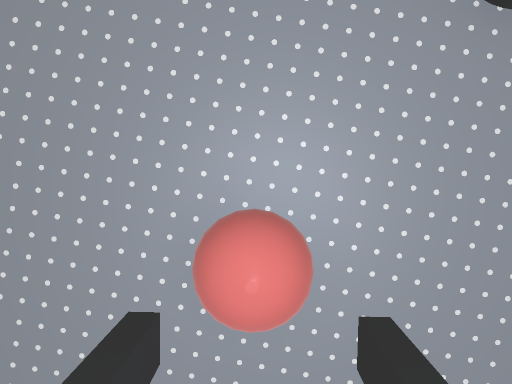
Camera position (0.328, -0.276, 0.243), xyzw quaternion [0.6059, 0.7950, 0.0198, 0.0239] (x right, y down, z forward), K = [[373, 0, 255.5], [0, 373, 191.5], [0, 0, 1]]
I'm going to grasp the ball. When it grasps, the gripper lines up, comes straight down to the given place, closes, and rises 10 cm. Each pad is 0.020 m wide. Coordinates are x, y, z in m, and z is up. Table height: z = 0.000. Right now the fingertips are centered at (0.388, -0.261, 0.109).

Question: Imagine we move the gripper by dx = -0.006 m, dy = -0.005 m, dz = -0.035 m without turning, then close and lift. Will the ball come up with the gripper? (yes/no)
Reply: no

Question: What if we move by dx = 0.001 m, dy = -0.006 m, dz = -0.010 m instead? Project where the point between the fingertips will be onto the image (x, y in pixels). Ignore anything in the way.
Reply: (242, 326)

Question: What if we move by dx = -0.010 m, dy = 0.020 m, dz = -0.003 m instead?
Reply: (318, 324)

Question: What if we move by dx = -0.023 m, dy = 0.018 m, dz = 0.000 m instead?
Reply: (321, 292)

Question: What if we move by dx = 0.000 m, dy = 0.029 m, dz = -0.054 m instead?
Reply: (313, 305)

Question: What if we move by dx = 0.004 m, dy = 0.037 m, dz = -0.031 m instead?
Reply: (335, 336)

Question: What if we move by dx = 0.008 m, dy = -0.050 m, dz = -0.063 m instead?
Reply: (165, 275)

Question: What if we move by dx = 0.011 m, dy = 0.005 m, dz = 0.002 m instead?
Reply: (264, 374)
